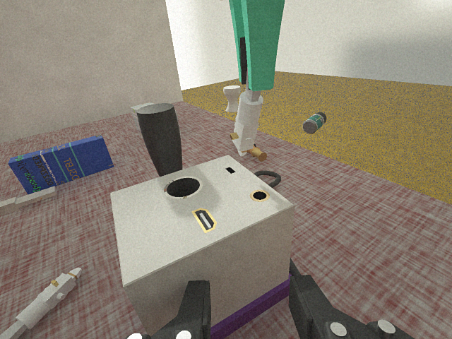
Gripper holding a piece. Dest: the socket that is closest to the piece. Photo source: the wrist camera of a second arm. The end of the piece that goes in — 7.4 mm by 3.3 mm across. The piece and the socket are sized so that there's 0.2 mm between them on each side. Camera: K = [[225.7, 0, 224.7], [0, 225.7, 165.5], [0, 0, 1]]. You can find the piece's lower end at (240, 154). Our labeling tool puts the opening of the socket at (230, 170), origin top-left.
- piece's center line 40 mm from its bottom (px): (251, 96)
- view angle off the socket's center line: 58.9°
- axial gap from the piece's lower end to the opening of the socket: 11.0 mm
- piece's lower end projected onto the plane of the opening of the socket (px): (241, 170)
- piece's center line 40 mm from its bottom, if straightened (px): (236, 85)
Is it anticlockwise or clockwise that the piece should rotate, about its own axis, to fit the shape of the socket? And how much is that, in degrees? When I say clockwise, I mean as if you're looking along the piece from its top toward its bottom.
Hard to tell from this view: somewhere between 6.0° clockwise and 32.0° anticlockwise. I'd look again from closer, or from another side.
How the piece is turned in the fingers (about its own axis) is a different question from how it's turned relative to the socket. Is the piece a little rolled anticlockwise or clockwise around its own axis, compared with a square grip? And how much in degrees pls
Hard to tell from this view: probably between 2.0° anticlockwise and 40.0° anticlockwise. I'd look again from closer, or from another side.
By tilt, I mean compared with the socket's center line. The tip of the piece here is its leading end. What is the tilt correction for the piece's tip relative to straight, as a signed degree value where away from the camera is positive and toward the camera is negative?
-19.4°
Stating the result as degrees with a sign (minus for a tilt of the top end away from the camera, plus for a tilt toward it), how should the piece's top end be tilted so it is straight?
-19.4°
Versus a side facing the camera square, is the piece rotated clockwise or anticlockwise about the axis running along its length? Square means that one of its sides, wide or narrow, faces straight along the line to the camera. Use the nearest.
anticlockwise
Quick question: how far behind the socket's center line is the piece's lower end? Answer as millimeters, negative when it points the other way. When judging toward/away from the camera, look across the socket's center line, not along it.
-0.7
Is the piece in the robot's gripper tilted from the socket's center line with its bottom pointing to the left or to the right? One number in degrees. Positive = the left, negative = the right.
+9.4
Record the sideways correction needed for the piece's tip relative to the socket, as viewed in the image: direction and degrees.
Right, 9.4°
